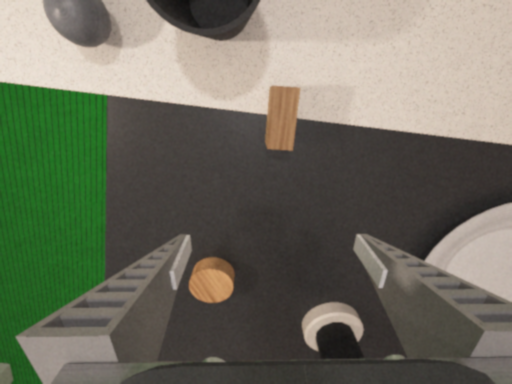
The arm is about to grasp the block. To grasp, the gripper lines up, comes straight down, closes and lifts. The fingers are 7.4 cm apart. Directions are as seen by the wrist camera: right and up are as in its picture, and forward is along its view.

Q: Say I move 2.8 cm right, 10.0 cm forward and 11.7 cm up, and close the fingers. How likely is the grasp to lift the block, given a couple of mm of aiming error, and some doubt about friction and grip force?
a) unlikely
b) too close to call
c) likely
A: b

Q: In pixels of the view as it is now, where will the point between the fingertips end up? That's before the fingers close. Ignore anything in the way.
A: [295, 85]

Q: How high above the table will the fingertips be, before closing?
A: 3.1 cm
